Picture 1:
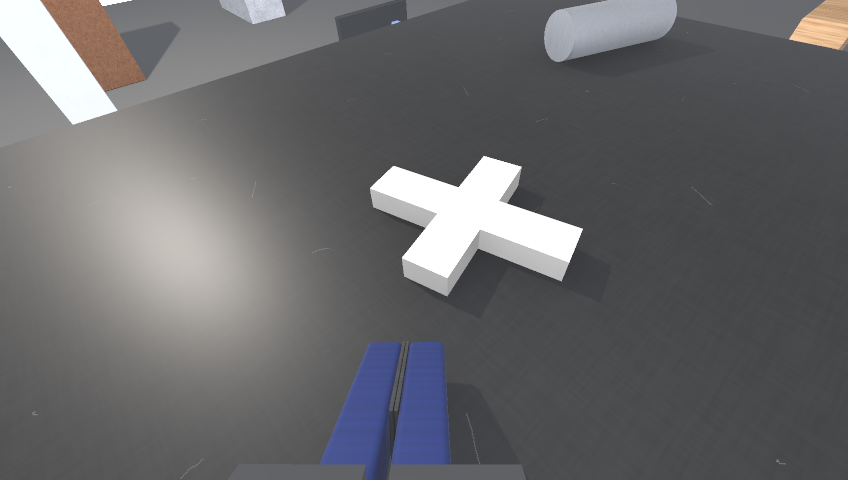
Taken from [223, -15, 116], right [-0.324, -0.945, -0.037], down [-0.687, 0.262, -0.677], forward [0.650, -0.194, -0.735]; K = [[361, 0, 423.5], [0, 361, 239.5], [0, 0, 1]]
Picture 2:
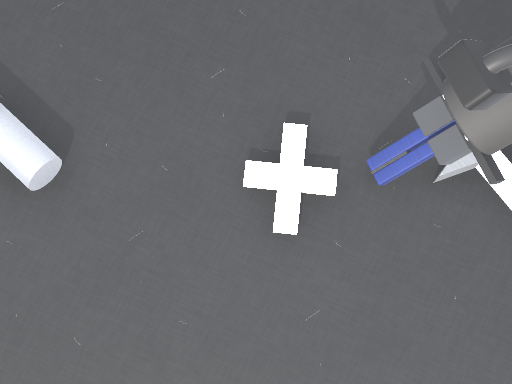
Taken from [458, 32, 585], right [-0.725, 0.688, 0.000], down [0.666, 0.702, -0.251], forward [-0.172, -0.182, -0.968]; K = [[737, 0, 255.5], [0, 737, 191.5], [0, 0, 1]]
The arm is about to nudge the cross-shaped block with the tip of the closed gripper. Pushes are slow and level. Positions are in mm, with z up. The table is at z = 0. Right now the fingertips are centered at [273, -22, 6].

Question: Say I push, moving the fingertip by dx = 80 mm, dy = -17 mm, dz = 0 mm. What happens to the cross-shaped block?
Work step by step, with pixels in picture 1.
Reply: The push goes from [406, 359] to [392, 193].
In picture 1, it goes mostly up.
The center of mass is at [467, 217].
The push's line passes left of the center of mass.
Pushing up, left of the center of mass, turns it clockwise.
Answer: It slides, and turns clockwise by about 40° (seen from above).

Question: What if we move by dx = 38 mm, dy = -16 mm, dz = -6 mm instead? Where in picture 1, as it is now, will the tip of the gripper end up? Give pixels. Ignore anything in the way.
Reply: [419, 268]
